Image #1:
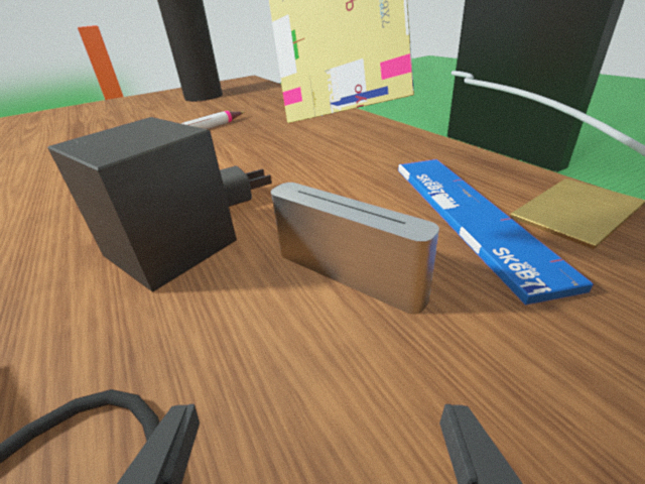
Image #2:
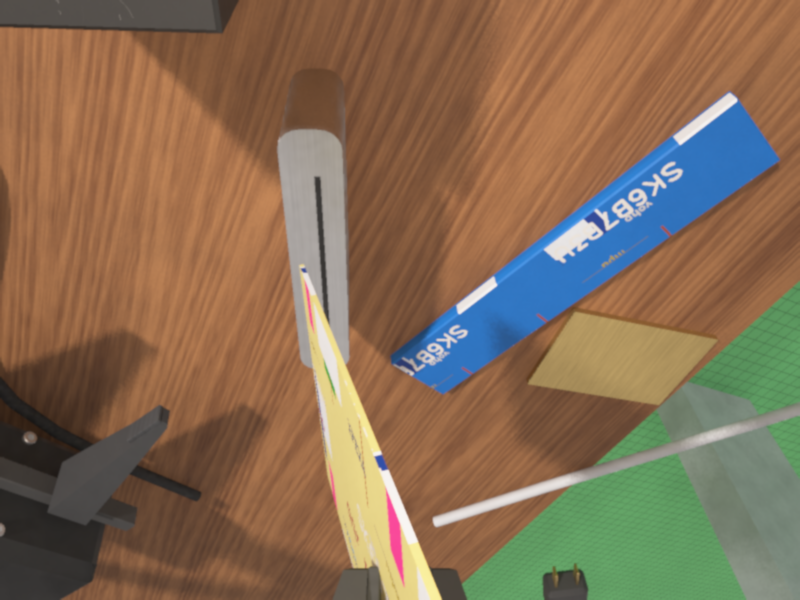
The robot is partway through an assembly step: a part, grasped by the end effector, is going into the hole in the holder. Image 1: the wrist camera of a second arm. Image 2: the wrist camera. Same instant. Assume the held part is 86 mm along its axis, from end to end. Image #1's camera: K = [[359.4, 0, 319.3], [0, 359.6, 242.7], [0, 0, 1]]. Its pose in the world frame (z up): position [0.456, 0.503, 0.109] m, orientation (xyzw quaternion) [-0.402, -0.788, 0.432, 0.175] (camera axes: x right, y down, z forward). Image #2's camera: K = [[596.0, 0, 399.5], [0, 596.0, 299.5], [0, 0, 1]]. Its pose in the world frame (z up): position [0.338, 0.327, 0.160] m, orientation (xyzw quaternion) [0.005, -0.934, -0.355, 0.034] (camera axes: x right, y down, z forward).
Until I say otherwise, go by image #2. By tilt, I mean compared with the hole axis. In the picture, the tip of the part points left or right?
left

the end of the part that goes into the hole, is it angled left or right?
left

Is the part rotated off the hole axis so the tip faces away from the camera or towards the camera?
away

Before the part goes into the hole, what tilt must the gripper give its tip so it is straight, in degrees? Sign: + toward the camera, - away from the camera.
+17.1°

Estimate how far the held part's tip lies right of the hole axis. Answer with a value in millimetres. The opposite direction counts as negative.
0.0

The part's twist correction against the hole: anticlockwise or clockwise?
The twist correction is clockwise.

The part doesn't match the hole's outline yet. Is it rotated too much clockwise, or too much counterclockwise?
It's rotated too much counterclockwise.
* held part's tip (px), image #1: x=342, y=110
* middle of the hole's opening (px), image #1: x=346, y=205
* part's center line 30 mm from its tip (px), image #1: x=332, y=17
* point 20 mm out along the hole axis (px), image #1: x=344, y=160
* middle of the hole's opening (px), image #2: x=323, y=267
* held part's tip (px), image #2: x=316, y=379
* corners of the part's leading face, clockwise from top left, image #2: x=299, y=271, x=304, y=270, x=330, y=469, x=327, y=470
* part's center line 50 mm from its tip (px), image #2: x=375, y=565
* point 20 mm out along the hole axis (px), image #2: x=320, y=320
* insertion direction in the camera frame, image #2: [-0.06, -0.66, 0.75]
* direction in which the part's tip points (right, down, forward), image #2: [-0.29, -0.42, 0.86]
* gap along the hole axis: 38.6 mm
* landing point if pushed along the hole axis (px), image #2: x=323, y=267
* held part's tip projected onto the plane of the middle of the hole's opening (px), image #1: x=346, y=205

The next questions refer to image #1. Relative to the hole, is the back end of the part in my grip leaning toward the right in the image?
No
